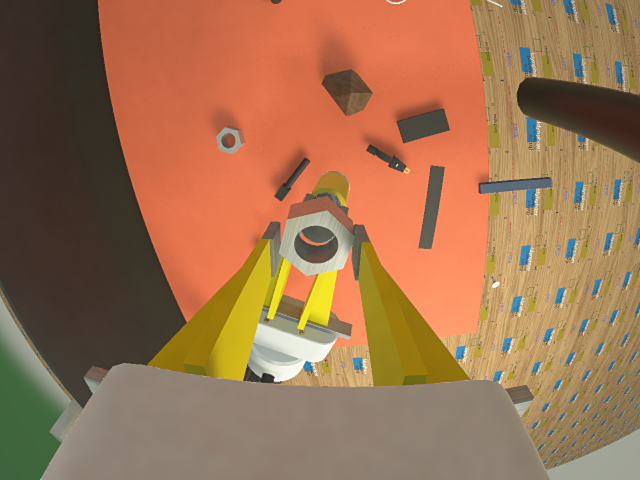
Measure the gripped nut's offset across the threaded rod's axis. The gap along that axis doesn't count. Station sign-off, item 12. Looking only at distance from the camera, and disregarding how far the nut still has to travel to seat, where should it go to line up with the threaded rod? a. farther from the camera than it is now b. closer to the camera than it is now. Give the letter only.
a
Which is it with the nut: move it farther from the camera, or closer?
Move it farther from the camera, 2.0 mm.
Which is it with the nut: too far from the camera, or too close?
Too close to the camera, 2.0 mm.
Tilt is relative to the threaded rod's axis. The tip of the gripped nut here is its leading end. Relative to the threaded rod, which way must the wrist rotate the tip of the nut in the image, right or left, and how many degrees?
Right, 8 degrees
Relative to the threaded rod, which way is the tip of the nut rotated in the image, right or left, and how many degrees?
Left, 8 degrees
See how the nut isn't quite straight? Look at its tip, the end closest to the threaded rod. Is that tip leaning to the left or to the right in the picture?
Left
